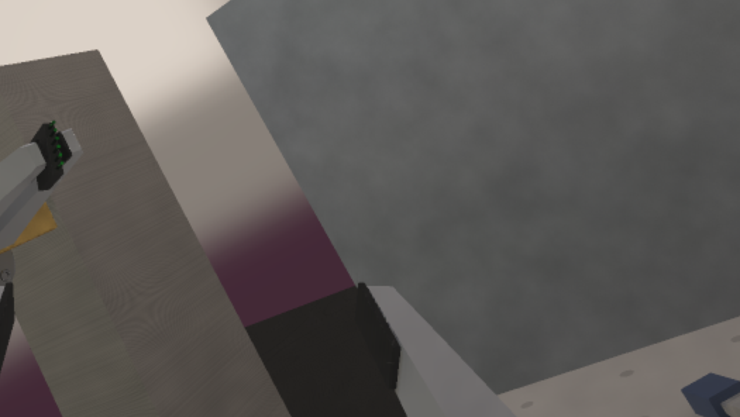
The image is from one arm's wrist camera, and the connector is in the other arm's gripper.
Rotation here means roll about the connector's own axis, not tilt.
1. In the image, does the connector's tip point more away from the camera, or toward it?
toward

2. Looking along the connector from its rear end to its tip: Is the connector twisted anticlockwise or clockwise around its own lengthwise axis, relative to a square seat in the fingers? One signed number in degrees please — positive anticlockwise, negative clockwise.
15

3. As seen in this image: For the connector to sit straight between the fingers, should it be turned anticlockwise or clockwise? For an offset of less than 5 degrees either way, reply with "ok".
anticlockwise

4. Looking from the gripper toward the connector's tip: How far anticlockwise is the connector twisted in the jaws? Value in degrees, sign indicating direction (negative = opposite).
15

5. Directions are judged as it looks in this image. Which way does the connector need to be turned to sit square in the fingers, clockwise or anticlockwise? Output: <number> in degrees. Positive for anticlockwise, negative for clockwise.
15
